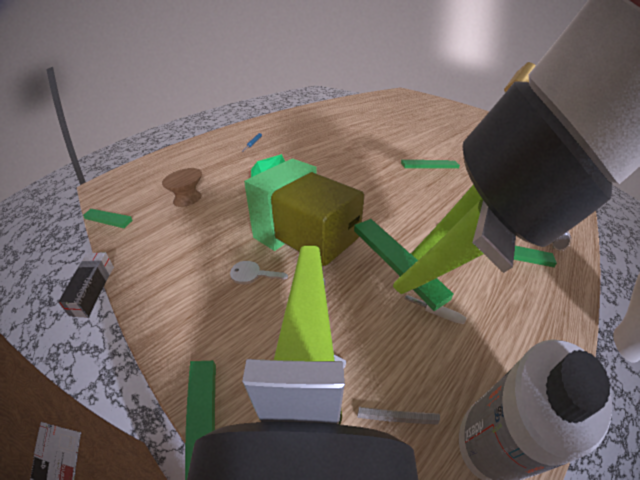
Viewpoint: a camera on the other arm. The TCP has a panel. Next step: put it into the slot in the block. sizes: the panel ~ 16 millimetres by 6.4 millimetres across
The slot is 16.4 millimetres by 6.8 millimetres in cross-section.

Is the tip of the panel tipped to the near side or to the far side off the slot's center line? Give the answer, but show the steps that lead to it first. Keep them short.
If it were straight, the panel would be seen about 66° from end-on
It's seen about 50° from end-on
Its tail end leans 66 - 50 = 16° to the near side, so its tip points to the far side
=> far side
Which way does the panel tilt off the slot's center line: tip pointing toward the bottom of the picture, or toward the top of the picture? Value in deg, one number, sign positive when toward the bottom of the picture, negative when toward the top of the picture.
-14
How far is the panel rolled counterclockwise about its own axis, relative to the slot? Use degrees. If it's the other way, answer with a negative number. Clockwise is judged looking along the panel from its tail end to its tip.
4
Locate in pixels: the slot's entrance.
(354, 222)
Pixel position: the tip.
(362, 224)
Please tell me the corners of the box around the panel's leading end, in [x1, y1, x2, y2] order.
[354, 218, 370, 231]
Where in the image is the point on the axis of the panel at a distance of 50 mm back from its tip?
(402, 262)
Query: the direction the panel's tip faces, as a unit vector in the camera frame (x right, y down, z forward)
[-0.47, -0.55, 0.69]
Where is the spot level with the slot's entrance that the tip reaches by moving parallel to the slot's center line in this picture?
(354, 220)
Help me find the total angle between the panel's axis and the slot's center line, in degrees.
22 degrees
